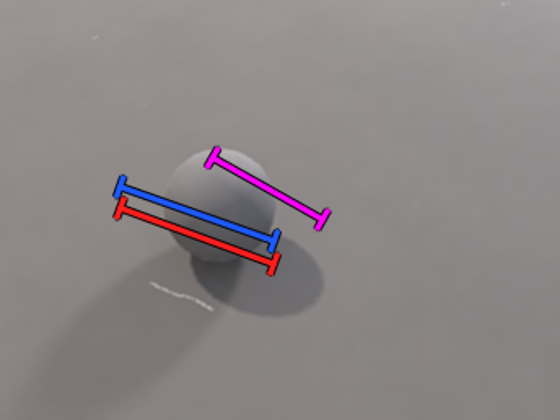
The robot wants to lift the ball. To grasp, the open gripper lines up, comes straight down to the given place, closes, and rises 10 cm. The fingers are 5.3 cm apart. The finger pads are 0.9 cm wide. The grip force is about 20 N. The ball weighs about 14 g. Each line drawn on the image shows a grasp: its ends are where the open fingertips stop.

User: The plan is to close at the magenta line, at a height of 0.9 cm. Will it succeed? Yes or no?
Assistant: No
